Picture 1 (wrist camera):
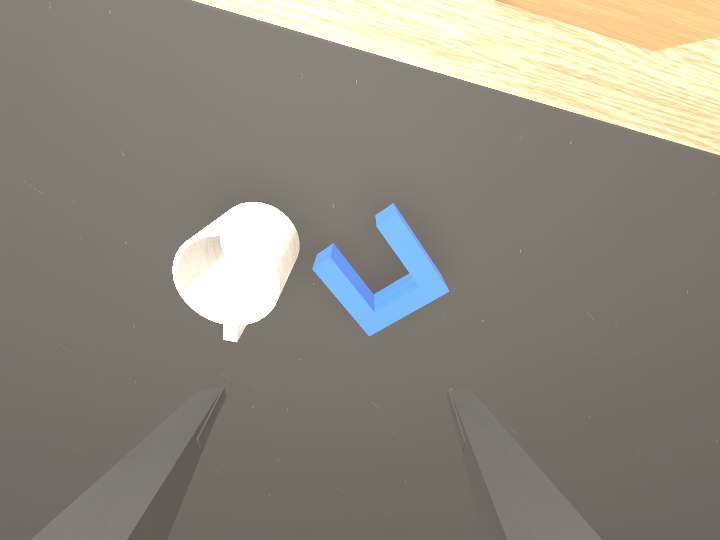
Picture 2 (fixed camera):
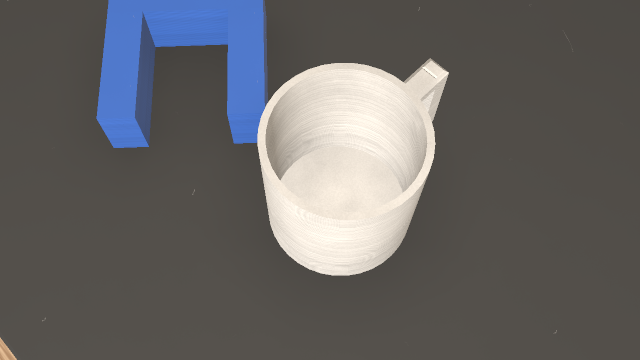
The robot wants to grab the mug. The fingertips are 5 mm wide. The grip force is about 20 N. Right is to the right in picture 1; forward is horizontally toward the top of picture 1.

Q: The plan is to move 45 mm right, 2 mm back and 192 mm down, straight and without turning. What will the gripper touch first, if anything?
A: Nothing

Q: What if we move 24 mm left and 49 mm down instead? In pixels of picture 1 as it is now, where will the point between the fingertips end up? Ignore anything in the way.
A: (296, 319)

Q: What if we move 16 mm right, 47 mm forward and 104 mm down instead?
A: (372, 203)
